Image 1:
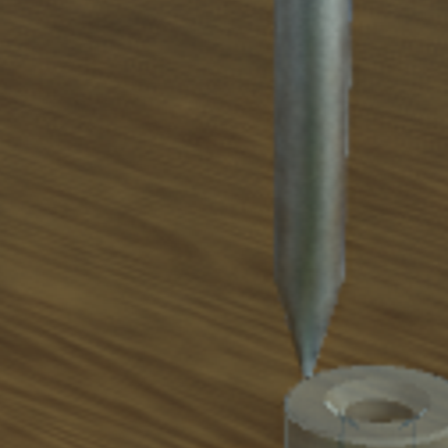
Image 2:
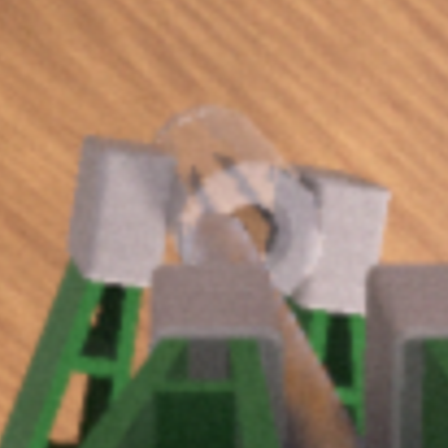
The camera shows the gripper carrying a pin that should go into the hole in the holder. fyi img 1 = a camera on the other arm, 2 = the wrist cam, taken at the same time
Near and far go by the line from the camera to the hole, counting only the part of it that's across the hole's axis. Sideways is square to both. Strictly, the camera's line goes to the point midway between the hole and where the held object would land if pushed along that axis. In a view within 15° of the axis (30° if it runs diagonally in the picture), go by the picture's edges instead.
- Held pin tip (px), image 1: x=307, y=373
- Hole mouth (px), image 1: x=377, y=399
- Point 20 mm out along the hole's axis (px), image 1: x=383, y=162
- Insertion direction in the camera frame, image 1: [0.01, 0.95, 0.31]
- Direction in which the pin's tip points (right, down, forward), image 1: [0.00, 0.94, 0.35]
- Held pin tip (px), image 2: x=203, y=213
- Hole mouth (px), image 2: x=251, y=235
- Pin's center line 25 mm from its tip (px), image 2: x=247, y=301
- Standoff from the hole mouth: 1.5 mm
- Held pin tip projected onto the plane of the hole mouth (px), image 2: x=201, y=209
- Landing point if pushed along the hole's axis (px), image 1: x=306, y=390

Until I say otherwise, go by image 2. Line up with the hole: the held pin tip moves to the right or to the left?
Right

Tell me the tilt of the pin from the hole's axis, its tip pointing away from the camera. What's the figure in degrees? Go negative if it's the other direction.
-2

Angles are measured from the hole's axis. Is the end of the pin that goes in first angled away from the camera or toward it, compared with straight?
toward

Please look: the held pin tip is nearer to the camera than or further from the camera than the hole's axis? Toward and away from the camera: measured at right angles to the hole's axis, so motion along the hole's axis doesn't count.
Nearer

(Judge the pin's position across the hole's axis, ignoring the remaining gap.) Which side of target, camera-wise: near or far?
Near.
